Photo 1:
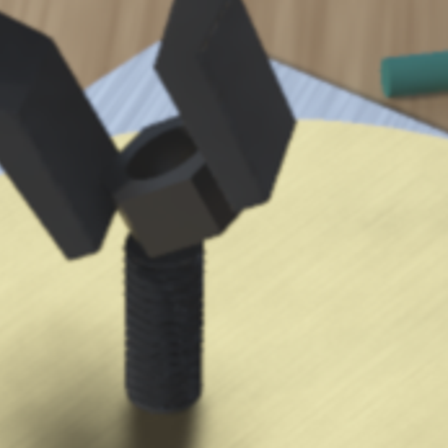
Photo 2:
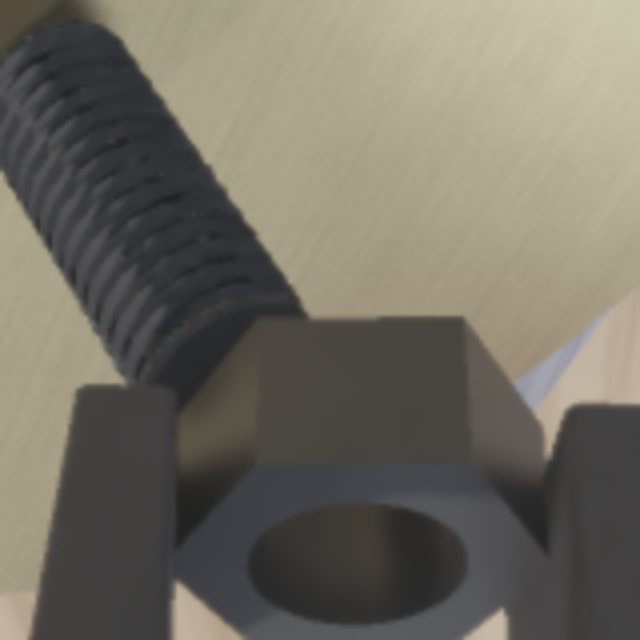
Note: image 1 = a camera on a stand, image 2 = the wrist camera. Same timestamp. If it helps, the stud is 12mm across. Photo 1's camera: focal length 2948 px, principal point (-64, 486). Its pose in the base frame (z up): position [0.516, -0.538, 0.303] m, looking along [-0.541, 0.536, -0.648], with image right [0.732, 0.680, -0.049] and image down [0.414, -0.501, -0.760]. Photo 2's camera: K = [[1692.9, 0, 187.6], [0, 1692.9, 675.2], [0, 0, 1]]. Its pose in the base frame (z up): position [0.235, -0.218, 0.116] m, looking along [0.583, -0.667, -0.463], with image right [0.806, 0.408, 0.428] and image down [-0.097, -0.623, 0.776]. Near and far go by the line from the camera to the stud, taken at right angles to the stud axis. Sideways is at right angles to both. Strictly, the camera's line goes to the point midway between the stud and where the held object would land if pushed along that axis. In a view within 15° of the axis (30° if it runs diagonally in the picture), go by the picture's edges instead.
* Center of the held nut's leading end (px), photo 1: (198, 208)
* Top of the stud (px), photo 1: (164, 241)
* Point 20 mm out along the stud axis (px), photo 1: (164, 123)
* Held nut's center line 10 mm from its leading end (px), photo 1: (166, 153)
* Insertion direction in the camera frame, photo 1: [0.05, 0.76, 0.65]
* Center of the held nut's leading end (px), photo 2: (354, 423)
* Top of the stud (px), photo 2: (232, 374)
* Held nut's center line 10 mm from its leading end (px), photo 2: (357, 564)
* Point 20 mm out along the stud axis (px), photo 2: (392, 627)
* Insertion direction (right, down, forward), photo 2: [-0.43, -0.78, 0.46]
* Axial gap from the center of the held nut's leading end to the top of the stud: 6.4 mm
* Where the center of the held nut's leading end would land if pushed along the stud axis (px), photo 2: (304, 349)
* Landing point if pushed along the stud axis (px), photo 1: (198, 245)

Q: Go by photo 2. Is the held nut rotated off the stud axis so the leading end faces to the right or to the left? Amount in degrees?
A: Right, 25°

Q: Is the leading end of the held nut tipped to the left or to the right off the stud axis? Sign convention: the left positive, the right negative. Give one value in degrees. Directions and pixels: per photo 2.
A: -25

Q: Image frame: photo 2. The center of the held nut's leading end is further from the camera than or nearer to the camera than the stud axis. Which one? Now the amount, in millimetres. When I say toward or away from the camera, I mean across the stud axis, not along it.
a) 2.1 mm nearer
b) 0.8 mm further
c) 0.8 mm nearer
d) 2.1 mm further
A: d

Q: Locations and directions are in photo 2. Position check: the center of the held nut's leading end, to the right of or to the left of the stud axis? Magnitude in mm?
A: Right, 4.5 mm

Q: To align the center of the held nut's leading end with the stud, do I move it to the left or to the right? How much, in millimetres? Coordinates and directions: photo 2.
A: Left, 4.5 mm

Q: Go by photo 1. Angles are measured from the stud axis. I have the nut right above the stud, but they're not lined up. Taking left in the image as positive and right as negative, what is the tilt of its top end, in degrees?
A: 27°

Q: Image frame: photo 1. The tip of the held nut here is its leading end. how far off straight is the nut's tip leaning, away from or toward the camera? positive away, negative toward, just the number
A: -5°

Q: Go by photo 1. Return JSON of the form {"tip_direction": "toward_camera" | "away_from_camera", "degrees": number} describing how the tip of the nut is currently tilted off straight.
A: {"tip_direction": "toward_camera", "degrees": 5}
